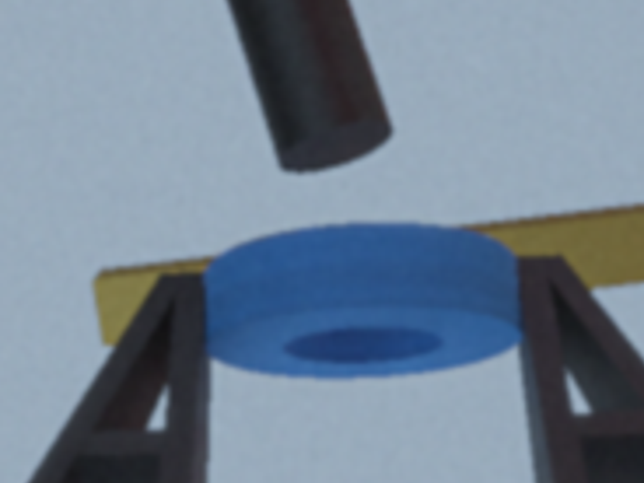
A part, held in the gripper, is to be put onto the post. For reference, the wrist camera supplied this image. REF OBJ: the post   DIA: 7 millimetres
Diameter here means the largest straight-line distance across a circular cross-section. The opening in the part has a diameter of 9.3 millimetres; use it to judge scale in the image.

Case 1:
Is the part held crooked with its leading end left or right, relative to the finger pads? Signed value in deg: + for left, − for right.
0
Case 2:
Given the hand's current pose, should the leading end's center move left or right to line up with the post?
Right
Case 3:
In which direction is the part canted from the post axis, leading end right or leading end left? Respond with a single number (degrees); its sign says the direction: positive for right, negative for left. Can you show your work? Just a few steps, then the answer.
Leading end at (359,265)
10 mm back along its center line: (367,434)
If it were straight, that would be at (412,427)
The difference has a component of 44.7 px left
At about 17.55 px/mm, that's 44.7 / 17.55 = 2.5 mm
Its tail end leans asin(2.5 / 10) = 14° that way, so its leading end points right
Answer: 14
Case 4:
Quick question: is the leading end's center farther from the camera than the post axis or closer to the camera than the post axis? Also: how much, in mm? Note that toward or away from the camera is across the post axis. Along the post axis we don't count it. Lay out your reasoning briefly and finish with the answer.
Leading end at (359,265), post at (336,148)
Gap along the axis ≈ 6.4 mm
Pushed straight on, it lands at (327,167)
Its miss has a component of 15.2 px farther from the camera
Scale that way ≈ 5.37 px/mm
Offset = 15.2 / 5.37 = 2.8 mm
Answer: Farther, 2.8 mm
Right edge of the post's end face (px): (394,129)
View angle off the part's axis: 74°
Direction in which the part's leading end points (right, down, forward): [-0.02, -0.96, 0.28]
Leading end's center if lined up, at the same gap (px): (369,249)
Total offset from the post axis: 3.0 mm
